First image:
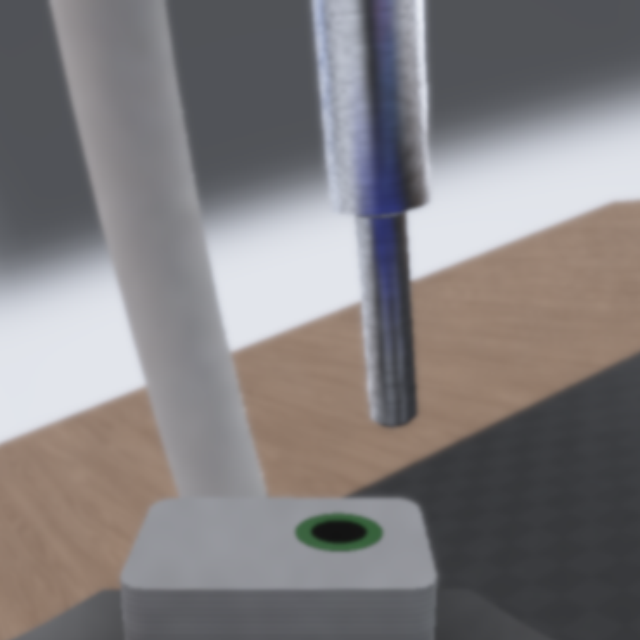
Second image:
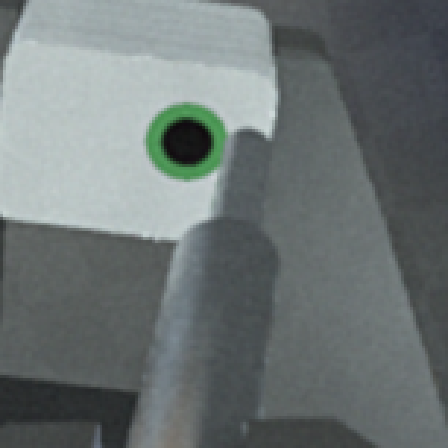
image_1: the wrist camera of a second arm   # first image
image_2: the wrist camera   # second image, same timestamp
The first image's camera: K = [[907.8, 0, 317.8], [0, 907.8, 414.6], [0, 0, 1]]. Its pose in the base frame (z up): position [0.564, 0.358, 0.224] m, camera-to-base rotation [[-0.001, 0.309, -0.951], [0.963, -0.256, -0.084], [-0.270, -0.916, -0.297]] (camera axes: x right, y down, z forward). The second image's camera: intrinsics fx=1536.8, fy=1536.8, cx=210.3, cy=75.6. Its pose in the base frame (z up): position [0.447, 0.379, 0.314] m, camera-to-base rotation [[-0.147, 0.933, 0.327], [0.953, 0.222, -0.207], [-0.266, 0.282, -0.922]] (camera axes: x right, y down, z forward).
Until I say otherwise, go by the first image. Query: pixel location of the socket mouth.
(339, 531)
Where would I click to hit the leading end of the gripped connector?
(394, 420)
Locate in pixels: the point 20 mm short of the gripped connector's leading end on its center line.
(378, 177)
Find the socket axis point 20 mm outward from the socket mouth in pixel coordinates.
(340, 290)
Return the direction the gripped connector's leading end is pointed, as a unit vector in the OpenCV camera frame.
[0.09, 0.91, 0.41]
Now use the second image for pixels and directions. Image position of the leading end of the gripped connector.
(248, 146)
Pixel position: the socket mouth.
(187, 142)
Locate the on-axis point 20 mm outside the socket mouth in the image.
(183, 241)
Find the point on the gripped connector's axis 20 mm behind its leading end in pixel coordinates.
(224, 278)
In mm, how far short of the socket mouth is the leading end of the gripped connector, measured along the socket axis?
8.4 mm
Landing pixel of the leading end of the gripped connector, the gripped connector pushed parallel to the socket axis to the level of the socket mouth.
(246, 109)
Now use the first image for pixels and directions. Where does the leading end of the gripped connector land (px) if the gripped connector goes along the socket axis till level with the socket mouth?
(391, 513)
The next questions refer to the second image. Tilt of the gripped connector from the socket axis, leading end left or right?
right
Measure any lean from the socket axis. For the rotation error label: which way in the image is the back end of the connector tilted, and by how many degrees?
Left, 6.3°
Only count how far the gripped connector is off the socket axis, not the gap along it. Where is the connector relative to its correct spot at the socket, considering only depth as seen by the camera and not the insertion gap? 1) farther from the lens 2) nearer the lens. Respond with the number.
2
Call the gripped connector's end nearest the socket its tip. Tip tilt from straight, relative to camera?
5.5° toward the camera.
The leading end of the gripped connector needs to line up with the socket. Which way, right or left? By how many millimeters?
left, 5.2 mm
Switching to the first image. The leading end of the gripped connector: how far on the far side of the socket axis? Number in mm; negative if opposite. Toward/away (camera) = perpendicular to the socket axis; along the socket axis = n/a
4.0
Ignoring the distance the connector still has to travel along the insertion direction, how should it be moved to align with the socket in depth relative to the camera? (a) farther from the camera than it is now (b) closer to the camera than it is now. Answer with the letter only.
b
